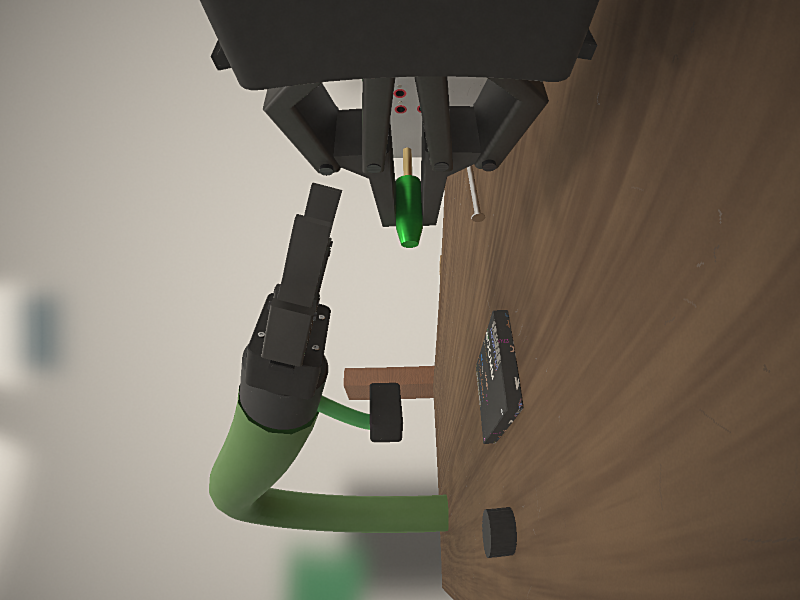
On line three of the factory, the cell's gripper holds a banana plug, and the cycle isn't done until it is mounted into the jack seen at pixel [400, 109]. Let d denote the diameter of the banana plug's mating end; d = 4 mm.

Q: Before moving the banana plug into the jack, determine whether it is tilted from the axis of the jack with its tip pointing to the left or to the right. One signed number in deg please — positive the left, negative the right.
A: -1
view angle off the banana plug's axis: 52 deg
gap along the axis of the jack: 30 mm
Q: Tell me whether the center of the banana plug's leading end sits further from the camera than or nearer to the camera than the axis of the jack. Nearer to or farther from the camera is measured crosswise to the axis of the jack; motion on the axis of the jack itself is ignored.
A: nearer
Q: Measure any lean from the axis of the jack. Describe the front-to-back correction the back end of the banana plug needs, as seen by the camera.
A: Leaning toward the camera
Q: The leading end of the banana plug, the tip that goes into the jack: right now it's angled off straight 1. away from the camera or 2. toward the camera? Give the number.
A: 2
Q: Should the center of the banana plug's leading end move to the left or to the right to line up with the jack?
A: left
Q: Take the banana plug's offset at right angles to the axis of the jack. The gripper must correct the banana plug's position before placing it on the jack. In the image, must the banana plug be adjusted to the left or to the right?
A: To the left
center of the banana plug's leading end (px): (407, 149)
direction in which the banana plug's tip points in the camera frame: [-0.01, -0.96, 0.28]
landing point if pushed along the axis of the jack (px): (405, 104)
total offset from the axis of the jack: 4 mm
